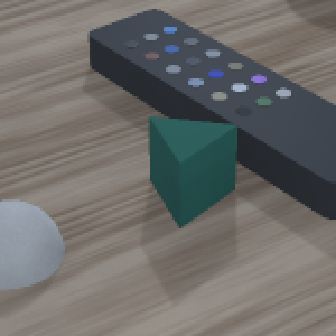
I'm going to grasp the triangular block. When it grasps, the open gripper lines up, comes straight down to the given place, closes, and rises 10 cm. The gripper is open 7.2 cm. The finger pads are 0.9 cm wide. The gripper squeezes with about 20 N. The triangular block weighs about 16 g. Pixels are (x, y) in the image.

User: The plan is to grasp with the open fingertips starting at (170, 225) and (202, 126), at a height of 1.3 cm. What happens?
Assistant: It's held firmly, and lifts cleanly.
